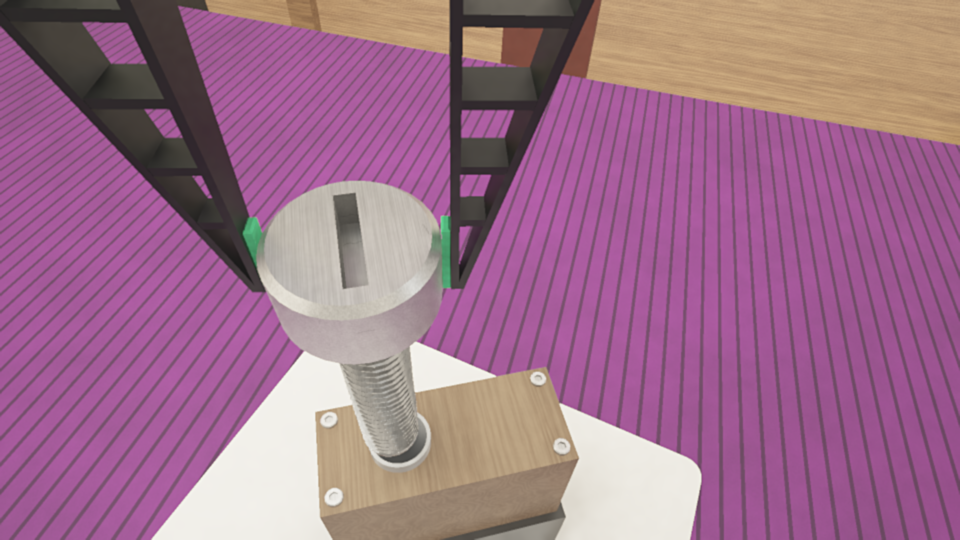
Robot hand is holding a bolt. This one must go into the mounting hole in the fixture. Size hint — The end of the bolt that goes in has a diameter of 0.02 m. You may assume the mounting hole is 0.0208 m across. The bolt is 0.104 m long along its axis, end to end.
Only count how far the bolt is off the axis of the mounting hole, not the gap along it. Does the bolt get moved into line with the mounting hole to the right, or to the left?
right
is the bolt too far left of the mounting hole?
yes
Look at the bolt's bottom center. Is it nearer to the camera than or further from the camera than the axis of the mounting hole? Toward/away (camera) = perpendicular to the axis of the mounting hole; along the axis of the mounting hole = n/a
Nearer
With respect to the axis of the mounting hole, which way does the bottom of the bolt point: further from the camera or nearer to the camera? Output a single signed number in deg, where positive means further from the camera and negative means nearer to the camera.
3
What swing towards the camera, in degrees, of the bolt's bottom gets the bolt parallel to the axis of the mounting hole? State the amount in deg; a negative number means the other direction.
3
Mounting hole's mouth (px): [399, 436]
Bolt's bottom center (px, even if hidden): [391, 430]
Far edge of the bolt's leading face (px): [387, 407]
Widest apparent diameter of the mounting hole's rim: 56 px
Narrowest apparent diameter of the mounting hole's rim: 51 px
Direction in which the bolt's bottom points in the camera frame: [-0.05, 0.61, 0.79]
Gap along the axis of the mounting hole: 13 mm
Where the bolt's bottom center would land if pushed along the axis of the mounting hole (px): [394, 445]
